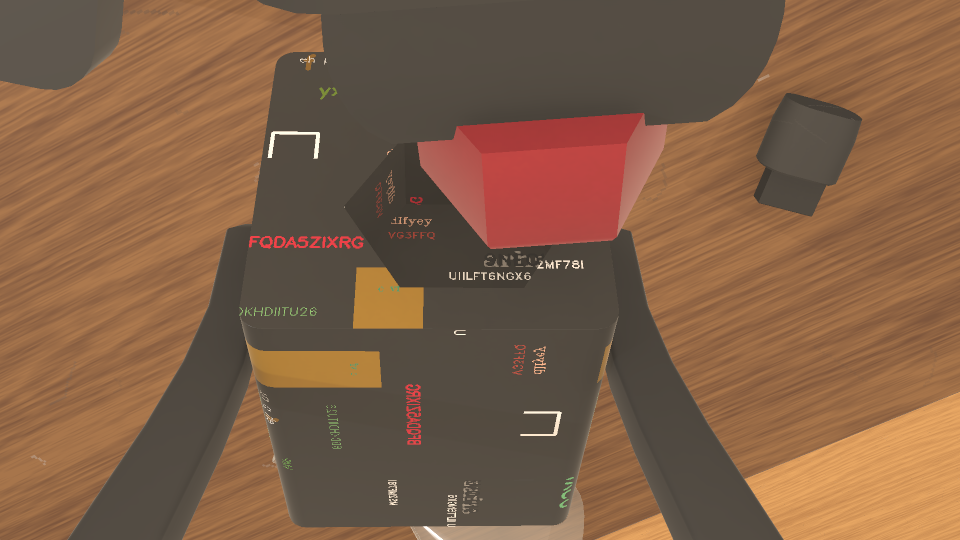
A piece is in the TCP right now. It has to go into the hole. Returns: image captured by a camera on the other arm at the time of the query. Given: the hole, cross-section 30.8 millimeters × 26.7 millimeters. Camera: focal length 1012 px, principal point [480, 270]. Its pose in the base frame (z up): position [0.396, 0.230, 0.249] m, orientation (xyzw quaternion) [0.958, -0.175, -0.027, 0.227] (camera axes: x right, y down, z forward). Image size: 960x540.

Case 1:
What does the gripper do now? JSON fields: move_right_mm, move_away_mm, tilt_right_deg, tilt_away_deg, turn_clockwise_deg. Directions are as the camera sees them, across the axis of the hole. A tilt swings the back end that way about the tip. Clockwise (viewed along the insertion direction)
{"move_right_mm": -9.9, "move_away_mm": 2.2, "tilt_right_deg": 5, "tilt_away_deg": 4, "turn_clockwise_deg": 2}

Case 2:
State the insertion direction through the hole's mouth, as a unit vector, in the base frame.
[-0.34, -0.84, -0.43]

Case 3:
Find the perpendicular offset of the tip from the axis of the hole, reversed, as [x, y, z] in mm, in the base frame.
[-8.4, 4.8, -2.7]

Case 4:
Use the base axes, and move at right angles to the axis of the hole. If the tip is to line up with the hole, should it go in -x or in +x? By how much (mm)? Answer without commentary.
8 mm -x

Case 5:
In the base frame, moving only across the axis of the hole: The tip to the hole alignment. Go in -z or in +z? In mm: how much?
3 mm -z

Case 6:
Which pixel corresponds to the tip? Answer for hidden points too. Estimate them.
[542, 165]

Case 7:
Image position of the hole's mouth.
[460, 207]

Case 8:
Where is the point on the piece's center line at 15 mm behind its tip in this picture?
[542, 75]

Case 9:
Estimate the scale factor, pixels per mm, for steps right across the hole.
7.6

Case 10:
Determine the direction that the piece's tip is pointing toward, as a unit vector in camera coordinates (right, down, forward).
[0.05, 0.57, 0.82]

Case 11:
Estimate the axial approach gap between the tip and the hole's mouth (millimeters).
11

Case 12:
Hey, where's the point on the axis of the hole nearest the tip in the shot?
[462, 146]

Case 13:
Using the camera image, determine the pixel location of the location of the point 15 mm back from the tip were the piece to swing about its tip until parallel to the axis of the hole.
[554, 69]

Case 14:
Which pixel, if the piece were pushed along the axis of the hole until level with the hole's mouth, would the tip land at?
[534, 226]
